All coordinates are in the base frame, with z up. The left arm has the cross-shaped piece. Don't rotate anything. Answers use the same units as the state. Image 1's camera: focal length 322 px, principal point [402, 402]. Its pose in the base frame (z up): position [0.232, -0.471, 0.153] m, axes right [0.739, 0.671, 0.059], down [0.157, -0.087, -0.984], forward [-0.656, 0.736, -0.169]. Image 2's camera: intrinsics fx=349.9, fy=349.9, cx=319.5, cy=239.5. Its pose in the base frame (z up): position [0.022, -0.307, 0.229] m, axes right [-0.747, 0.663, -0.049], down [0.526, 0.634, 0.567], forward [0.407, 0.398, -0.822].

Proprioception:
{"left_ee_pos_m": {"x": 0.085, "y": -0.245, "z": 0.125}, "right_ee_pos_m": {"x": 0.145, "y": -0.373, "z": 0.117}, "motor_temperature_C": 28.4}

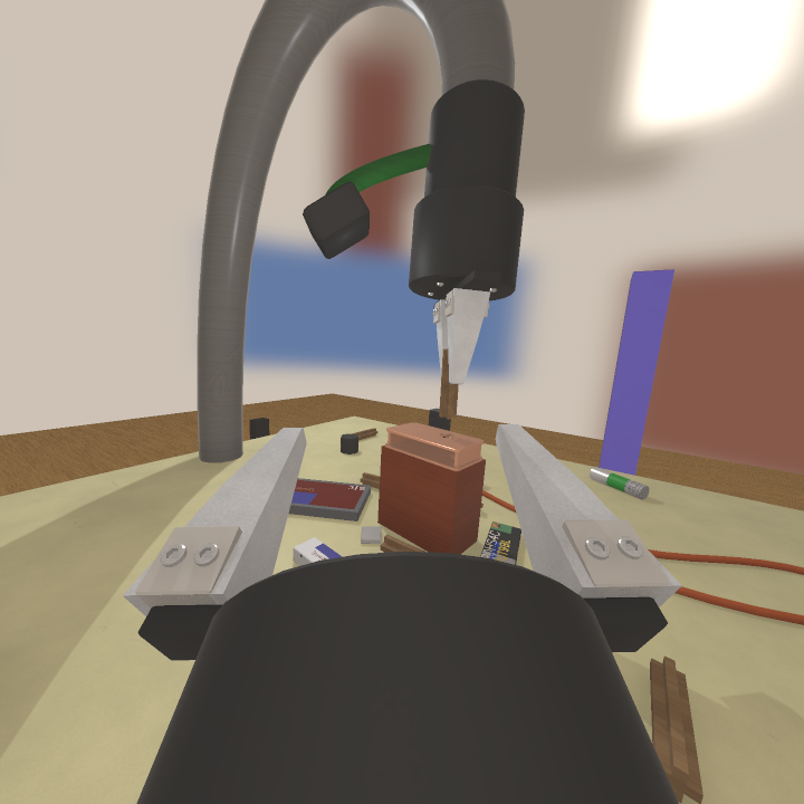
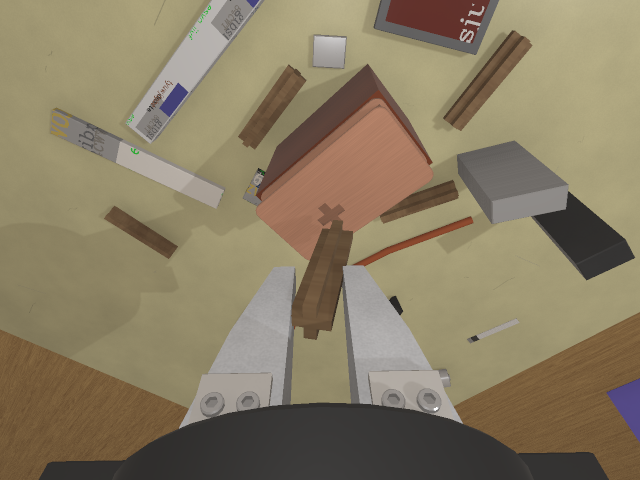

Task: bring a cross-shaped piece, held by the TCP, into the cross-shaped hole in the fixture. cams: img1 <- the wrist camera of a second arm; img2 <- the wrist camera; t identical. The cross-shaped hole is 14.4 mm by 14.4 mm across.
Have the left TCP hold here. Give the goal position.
{"x": 0.085, "y": -0.245, "z": 0.125}
